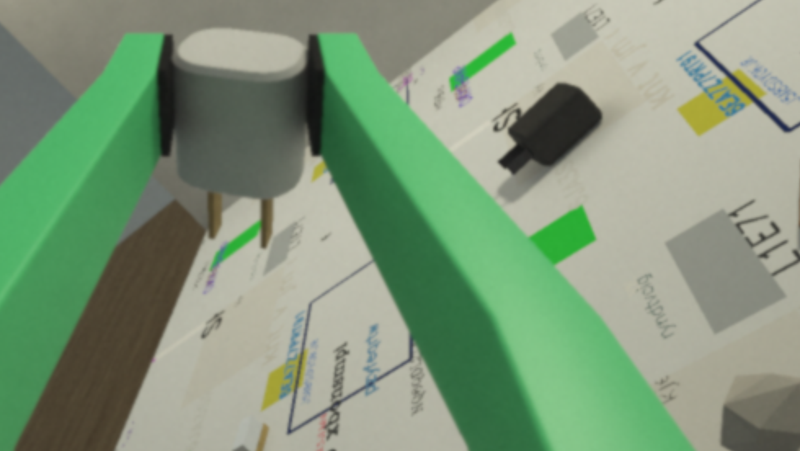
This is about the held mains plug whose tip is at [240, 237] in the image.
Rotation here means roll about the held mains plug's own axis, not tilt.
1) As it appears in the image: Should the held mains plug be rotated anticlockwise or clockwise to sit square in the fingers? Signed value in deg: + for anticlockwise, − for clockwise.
16

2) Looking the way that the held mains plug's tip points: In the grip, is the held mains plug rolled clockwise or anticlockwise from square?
clockwise

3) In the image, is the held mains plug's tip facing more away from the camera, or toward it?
away
